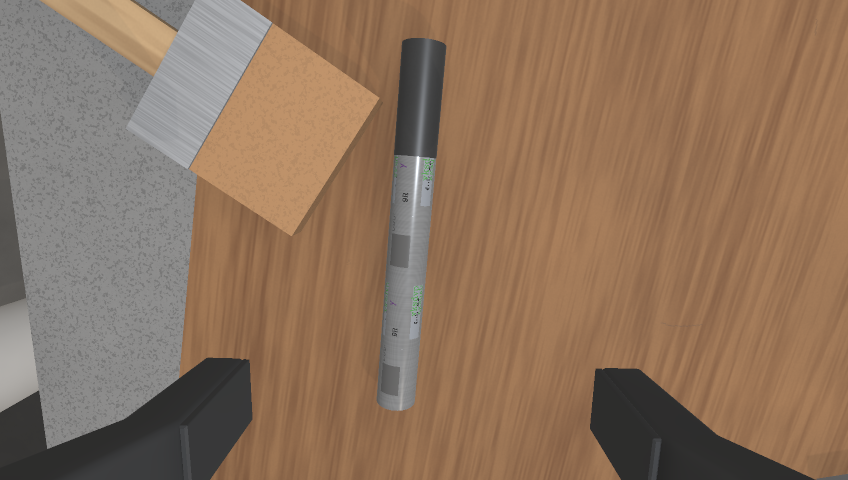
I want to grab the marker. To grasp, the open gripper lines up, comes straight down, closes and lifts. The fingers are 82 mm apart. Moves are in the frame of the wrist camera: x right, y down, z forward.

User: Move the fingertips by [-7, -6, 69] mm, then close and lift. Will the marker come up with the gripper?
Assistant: Yes

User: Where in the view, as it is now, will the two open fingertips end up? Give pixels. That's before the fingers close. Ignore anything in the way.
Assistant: [302, 313] and [505, 318]

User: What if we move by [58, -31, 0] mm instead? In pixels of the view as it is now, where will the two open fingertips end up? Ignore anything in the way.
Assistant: [491, 259] and [833, 267]

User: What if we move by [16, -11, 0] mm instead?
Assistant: [319, 342] and [659, 351]

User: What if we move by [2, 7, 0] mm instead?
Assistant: [258, 418] and [598, 428]

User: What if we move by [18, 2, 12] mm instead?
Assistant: [337, 381] and [641, 389]
